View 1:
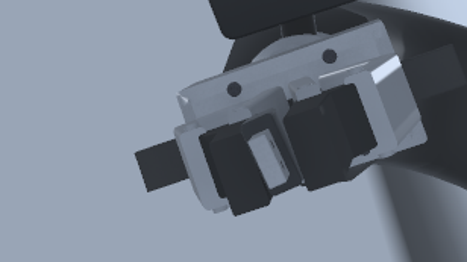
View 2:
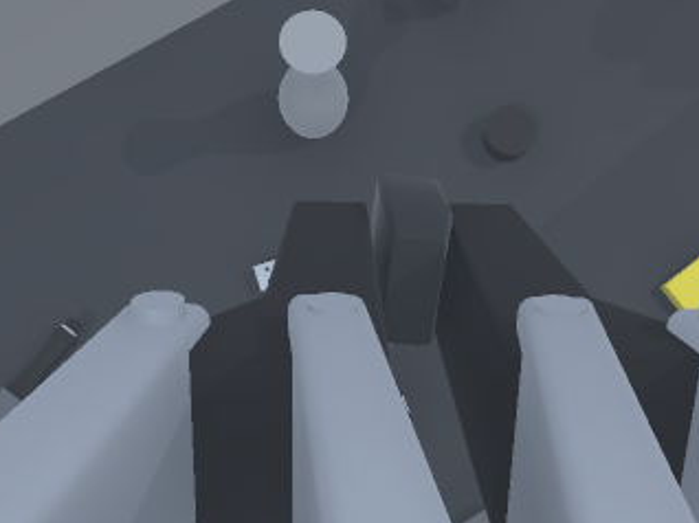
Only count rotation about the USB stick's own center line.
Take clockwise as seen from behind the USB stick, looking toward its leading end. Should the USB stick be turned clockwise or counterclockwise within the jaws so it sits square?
counterclockwise
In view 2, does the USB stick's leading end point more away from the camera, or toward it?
away
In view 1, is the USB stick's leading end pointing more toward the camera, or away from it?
toward
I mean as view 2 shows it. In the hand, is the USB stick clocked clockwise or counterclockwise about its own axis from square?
clockwise
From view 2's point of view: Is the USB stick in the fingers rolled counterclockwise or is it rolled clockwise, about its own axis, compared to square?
clockwise
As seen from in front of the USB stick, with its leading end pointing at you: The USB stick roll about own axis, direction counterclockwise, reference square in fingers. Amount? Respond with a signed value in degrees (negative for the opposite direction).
6
